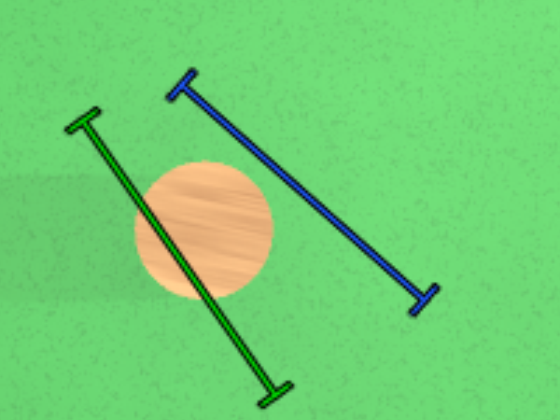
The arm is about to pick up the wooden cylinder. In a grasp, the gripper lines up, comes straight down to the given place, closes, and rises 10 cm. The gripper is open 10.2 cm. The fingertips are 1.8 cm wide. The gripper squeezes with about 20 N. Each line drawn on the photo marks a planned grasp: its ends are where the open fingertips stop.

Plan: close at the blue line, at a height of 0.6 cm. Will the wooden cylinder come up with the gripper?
No
